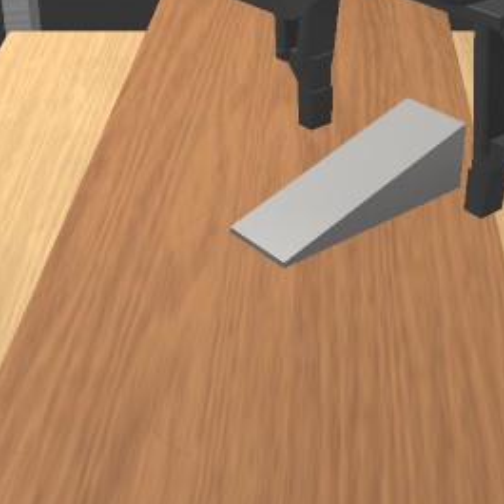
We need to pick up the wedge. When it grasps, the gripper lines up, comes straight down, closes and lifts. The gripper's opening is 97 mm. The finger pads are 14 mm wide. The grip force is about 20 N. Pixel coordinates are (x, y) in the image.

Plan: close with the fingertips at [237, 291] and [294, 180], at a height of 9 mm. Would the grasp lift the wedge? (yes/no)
no
